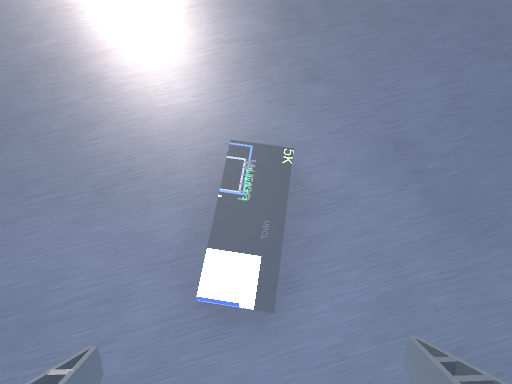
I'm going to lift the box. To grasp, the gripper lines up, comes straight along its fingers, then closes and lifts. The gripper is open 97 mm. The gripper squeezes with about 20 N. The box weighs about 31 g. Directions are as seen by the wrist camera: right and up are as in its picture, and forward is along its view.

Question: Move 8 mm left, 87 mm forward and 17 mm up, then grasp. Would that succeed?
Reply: Yes

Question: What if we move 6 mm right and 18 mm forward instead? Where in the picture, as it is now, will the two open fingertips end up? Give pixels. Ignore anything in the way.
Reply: (142, 333) and (398, 325)

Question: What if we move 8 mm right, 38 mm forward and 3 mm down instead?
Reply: (162, 320) and (380, 313)
